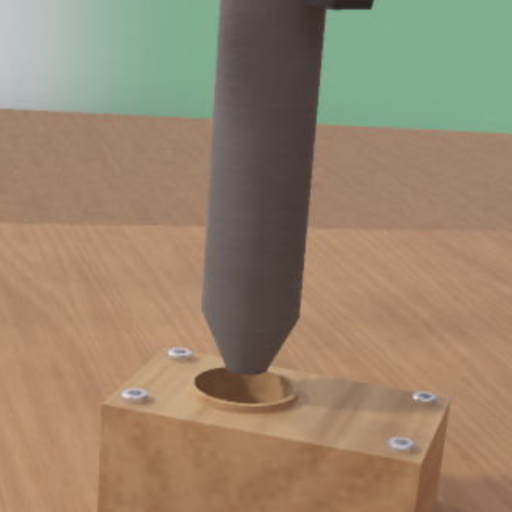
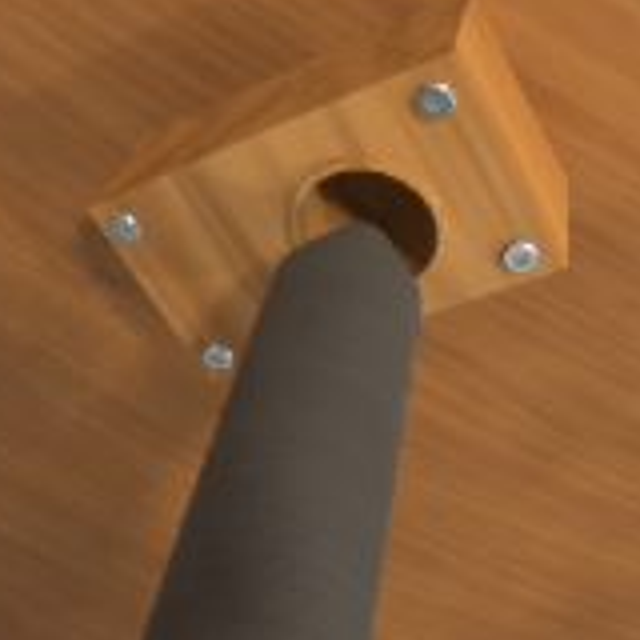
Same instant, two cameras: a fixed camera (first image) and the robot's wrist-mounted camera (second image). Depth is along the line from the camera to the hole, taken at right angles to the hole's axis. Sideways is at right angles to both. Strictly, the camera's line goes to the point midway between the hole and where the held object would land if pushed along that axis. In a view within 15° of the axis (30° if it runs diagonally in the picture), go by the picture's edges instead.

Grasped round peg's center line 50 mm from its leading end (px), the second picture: (292, 504)
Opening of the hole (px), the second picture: (366, 231)
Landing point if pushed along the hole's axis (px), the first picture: (245, 384)
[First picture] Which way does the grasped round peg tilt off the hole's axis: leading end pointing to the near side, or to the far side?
Near side
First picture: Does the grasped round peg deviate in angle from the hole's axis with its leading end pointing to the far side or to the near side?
Near side
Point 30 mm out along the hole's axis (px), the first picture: (253, 257)
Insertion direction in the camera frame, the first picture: [-0.13, 0.91, 0.38]
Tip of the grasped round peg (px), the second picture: (360, 247)
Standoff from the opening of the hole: 4.1 mm
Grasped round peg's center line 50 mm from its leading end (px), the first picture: (262, 147)
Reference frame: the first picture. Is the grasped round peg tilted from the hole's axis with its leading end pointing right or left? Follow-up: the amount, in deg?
Right, 0.3°
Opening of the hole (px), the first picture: (243, 384)
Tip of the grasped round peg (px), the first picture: (246, 368)
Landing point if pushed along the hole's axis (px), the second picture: (365, 232)
